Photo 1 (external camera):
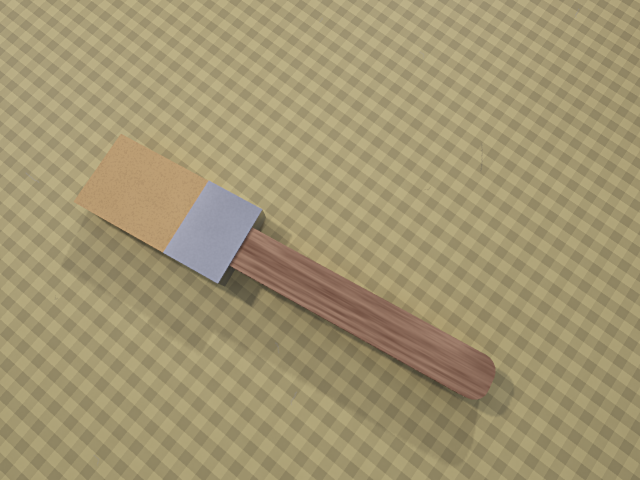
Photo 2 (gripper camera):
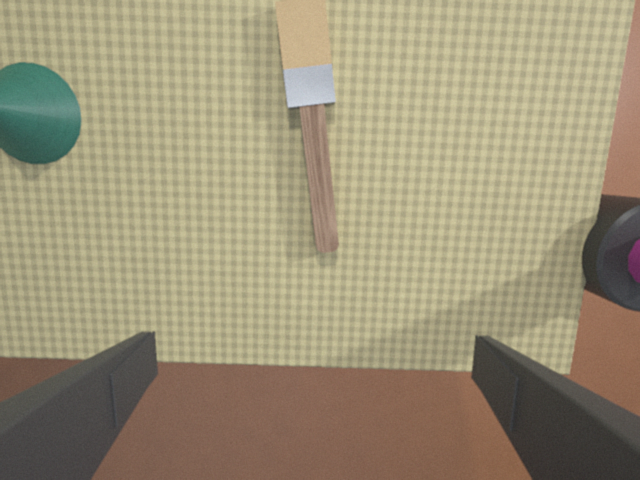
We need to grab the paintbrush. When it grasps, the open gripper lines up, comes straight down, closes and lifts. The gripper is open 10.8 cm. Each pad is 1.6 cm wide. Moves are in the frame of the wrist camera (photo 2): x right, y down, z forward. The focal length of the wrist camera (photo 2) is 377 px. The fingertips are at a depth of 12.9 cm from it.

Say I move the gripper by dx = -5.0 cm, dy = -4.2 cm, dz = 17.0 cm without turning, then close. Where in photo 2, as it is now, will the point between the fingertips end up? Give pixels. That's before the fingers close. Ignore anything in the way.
(255, 236)

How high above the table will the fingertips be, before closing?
0.7 cm

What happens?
A finger hits the paintbrush on the way in.

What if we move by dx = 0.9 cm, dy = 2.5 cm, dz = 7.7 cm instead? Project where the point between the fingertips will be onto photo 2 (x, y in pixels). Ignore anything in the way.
(333, 356)

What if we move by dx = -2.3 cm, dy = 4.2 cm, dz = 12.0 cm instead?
(282, 363)

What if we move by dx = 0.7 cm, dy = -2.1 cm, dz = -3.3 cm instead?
(340, 313)

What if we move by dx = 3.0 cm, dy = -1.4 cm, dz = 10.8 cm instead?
(365, 280)
